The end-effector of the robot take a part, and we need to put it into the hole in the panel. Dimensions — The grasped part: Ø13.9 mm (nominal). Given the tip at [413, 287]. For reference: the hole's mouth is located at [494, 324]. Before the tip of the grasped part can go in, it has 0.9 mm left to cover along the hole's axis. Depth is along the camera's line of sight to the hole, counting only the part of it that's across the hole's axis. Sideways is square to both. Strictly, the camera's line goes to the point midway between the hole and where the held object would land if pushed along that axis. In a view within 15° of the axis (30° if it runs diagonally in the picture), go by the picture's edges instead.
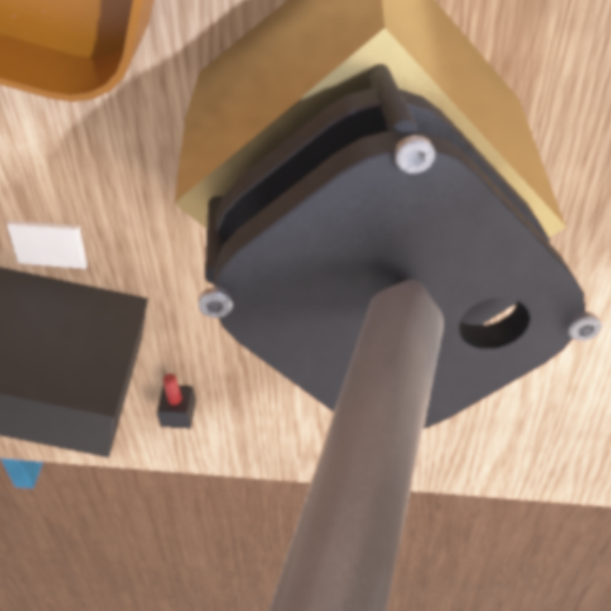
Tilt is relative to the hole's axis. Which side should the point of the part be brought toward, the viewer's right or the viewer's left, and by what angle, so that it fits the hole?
The viewer's left, 21.2°

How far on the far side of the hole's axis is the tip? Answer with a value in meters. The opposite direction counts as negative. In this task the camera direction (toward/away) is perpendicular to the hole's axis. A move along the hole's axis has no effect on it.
-0.018

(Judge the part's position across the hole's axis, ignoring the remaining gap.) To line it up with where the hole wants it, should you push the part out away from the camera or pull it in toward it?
Push out

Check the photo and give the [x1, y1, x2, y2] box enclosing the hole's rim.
[458, 297, 530, 349]

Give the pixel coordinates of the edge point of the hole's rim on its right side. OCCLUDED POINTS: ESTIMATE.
[529, 313]

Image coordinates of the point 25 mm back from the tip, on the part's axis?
[387, 385]

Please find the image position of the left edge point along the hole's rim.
[459, 334]

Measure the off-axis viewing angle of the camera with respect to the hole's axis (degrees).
48.7

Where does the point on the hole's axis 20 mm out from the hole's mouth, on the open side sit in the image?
[530, 405]

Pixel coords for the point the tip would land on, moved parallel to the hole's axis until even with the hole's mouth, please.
[412, 284]
